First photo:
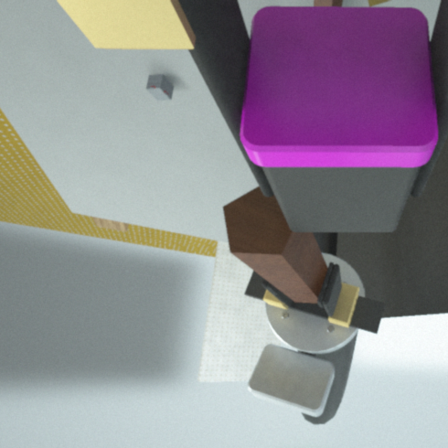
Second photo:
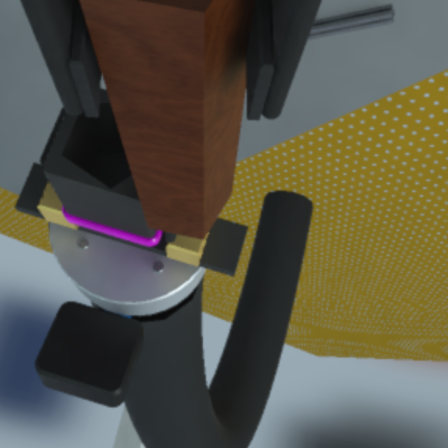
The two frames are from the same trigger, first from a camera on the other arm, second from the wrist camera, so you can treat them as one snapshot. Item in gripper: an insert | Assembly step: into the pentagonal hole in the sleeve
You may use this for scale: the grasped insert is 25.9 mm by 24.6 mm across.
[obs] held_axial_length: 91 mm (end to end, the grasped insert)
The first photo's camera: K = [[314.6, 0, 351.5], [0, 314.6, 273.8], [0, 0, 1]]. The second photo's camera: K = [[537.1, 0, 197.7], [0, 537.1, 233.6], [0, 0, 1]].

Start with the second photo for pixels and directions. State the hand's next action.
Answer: Tilt the insert's rear end 3 degrees right, pivoting on its leading end. Turn it 22 degrees clockwise, as seen from its rear end. Move the insert 19.1 mm left and 21.0 mm farther from the camera. Then push it straight in.
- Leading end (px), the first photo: (260, 220)
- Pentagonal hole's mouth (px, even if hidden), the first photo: (343, 186)
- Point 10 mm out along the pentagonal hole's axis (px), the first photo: (343, 201)
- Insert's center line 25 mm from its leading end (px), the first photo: (281, 247)
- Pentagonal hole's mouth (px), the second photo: (112, 140)
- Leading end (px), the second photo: (184, 198)
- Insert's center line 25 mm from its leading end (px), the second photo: (181, 159)
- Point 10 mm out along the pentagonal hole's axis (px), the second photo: (108, 124)
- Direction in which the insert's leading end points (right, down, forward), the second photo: [0.01, 0.31, 0.95]
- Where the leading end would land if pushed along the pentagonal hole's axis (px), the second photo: (184, 199)
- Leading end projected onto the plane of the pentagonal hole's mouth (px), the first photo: (259, 219)
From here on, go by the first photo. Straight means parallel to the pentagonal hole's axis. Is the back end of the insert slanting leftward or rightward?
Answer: It slants rightward.
